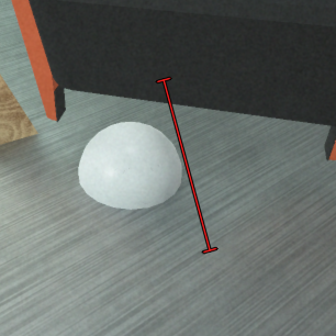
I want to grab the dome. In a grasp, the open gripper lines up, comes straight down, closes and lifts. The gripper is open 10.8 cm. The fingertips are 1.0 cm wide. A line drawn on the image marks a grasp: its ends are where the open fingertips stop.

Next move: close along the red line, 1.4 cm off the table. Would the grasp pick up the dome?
No
